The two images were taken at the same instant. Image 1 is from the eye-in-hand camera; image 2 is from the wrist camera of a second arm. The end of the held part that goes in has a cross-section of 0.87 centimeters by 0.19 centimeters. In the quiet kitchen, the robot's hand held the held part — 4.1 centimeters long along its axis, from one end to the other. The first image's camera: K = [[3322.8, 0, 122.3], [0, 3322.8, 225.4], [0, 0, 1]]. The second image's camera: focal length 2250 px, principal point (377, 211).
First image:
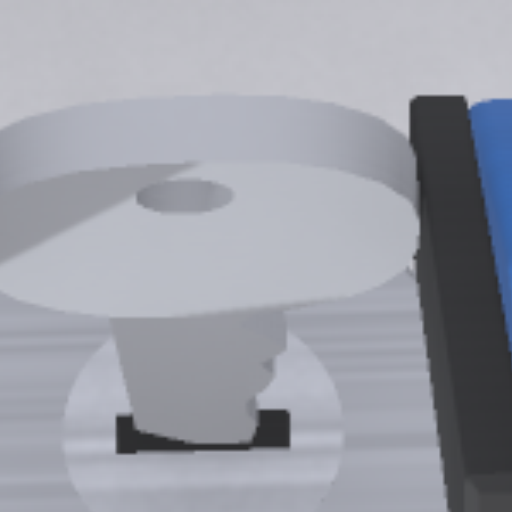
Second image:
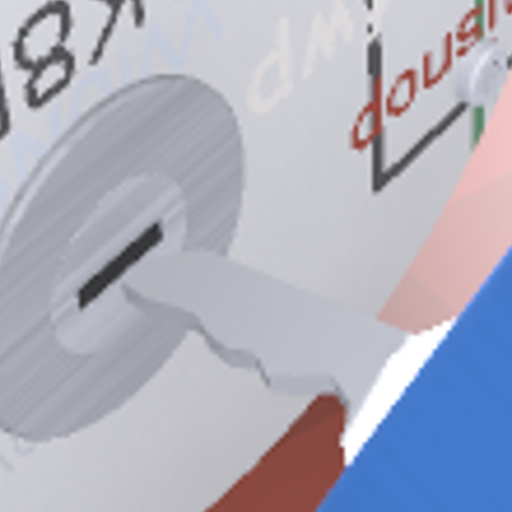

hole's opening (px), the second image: (120, 264)
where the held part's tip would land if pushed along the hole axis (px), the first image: (224, 446)
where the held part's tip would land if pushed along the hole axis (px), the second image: (108, 265)
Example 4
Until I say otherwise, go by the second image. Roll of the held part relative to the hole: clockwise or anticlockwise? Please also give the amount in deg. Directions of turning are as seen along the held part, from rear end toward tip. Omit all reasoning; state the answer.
0°
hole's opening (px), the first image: (202, 431)
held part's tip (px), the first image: (224, 426)
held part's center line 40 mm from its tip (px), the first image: (180, 140)
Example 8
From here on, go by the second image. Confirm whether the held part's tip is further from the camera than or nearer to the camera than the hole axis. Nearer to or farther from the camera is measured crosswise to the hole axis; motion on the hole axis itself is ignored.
nearer
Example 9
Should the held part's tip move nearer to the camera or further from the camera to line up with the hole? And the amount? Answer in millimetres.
further, 1 mm
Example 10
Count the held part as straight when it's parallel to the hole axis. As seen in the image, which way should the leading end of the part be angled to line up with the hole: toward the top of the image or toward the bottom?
top
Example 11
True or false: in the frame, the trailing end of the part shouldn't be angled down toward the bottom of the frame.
False
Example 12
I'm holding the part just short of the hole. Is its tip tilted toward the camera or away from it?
Away from the camera.
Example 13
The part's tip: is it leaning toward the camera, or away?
away
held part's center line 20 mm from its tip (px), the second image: (356, 374)
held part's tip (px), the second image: (135, 280)
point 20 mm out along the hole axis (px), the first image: (192, 257)
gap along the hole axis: 3 mm
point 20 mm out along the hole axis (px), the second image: (335, 387)
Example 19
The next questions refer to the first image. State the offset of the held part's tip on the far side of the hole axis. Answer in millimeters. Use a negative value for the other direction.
-1
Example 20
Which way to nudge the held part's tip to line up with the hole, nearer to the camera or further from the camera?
further
